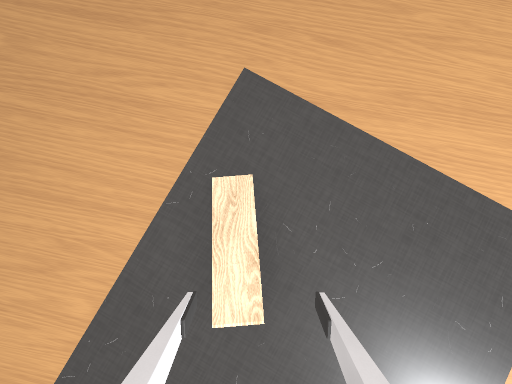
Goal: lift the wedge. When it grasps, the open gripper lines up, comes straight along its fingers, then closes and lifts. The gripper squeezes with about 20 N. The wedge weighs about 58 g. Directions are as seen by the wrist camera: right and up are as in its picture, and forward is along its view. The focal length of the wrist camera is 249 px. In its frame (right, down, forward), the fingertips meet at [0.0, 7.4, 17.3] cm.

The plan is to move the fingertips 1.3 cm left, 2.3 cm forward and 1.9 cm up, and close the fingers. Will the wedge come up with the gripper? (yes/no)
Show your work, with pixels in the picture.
Open fingertips: [187, 261] and [291, 261]
Their height above the table: 2.5 cm
Way in: clear.
The fingers overlap it by 0.7 cm from their tips.
Width at the pads: 3.7 cm
Once gripped, the pads press on it about 5° from head-on.
Weight: about 58 g
Center of mass: [237, 260]
The pads can hold that.
Answer: yes

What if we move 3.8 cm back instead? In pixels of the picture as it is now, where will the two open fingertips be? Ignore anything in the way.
[180, 329] and [331, 329]

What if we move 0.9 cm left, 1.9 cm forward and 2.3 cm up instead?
[190, 258] and [297, 258]

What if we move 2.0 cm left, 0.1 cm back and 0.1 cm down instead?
[167, 300] and [286, 300]
